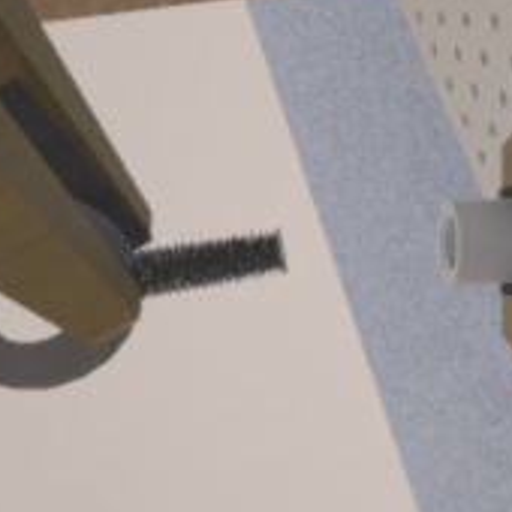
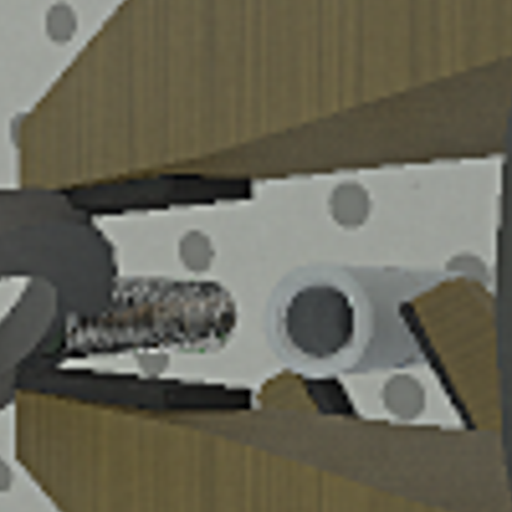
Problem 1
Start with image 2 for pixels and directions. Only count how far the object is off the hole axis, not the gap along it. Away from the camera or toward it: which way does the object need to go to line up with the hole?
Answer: toward
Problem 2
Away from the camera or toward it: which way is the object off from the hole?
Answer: away
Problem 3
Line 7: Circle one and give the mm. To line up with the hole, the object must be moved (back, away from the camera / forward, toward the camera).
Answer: Forward, toward the camera, 1.2 mm
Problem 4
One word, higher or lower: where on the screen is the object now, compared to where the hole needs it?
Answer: higher
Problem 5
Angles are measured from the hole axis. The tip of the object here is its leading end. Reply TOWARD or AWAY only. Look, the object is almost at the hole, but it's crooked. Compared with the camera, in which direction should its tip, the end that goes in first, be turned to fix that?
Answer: AWAY
